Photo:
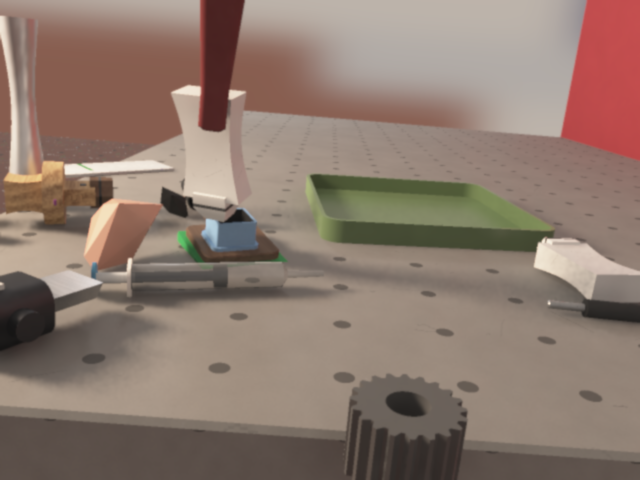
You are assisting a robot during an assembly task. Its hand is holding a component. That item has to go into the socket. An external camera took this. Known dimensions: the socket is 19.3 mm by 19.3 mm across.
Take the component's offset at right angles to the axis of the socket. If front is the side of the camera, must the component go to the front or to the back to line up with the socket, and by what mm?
To the back, 10.5 mm.

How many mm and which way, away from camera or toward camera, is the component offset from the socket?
10.5 mm toward the camera.

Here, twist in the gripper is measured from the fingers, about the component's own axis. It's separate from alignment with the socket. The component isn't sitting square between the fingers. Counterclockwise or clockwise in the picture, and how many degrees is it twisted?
Clockwise, 28.3°

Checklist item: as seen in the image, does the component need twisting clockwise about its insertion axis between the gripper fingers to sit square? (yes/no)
No

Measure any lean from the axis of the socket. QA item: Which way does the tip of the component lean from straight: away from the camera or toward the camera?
The tip leans 5.0° away from the camera.

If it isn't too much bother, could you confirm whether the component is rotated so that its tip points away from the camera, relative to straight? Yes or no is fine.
Yes

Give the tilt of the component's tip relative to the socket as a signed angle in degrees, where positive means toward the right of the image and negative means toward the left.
+7.8°

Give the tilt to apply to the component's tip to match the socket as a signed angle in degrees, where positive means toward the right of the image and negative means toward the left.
-7.8°

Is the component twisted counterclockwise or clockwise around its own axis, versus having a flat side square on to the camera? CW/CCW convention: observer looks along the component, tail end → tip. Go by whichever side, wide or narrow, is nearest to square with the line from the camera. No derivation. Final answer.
Clockwise
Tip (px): (219, 215)
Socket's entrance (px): (231, 215)
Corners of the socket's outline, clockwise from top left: (209, 210), (242, 208), (253, 221), (220, 223)
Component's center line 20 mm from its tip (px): (216, 181)
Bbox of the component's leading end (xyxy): [205, 209, 233, 221]
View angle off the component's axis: 64.1°
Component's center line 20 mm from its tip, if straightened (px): (222, 180)
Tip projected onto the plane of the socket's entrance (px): (219, 221)
